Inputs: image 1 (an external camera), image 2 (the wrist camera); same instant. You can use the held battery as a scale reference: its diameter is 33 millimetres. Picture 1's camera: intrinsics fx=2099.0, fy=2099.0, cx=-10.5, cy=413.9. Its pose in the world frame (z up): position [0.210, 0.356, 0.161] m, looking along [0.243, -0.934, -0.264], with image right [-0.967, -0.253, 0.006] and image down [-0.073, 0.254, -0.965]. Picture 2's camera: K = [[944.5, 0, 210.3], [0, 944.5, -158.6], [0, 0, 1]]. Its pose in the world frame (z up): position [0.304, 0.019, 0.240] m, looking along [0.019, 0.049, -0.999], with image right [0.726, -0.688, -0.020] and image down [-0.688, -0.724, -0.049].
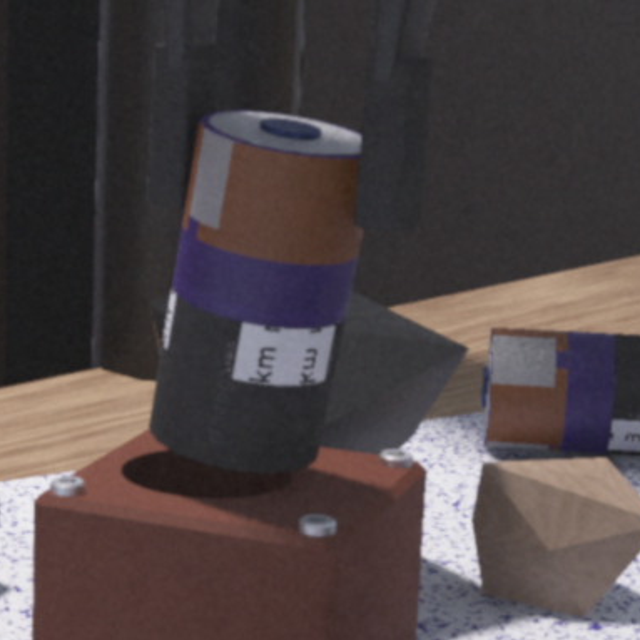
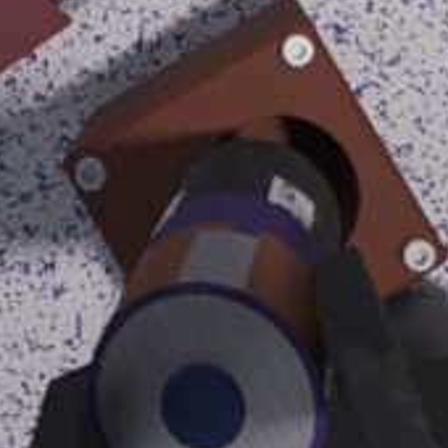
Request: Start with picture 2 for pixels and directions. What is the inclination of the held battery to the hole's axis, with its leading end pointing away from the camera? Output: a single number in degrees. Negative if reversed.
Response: -2

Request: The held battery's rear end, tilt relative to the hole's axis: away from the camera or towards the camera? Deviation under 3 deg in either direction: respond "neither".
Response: neither

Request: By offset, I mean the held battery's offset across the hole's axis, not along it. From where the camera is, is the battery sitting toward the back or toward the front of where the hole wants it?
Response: back

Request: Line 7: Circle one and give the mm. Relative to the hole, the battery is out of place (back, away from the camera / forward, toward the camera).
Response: Back, away from the camera, 2 mm

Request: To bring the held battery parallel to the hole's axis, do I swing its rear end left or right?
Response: right

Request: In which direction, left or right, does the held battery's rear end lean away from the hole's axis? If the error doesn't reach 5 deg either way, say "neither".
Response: left
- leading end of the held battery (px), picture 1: (233, 440)
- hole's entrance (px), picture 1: (206, 472)
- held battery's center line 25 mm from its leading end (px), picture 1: (255, 318)
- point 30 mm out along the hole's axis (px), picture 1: (212, 322)
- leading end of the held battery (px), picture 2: (256, 220)
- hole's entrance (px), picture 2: (278, 196)
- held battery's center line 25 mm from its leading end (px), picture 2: (239, 279)
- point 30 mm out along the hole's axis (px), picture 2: (287, 253)
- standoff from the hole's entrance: 7 mm
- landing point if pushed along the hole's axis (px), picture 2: (255, 208)
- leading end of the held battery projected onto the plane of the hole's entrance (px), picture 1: (231, 476)
